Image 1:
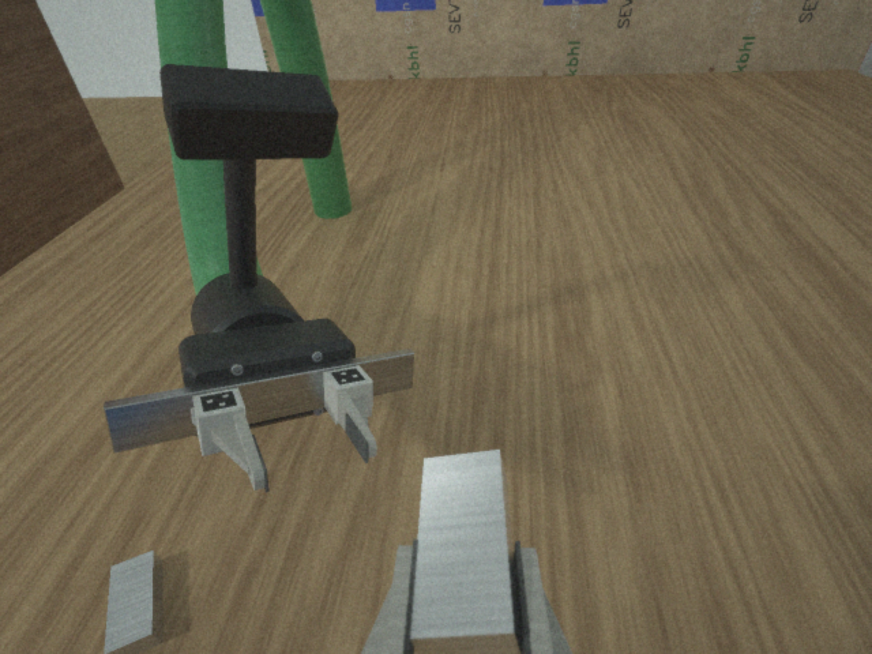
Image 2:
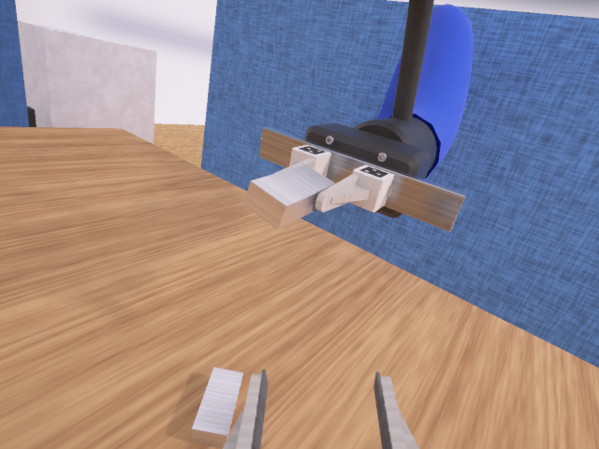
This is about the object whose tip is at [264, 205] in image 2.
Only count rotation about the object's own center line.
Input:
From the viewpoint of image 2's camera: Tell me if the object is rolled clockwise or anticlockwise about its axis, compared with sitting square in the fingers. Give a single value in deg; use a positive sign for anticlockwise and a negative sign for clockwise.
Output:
-11.2
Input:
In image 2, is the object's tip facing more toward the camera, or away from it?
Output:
Toward
